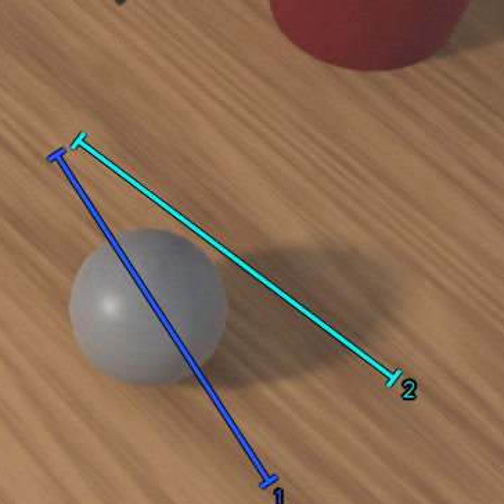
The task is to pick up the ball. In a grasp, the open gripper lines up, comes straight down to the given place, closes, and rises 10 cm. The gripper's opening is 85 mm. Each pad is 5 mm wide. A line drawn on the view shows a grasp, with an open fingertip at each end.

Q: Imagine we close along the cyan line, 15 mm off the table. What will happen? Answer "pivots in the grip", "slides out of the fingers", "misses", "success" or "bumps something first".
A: misses
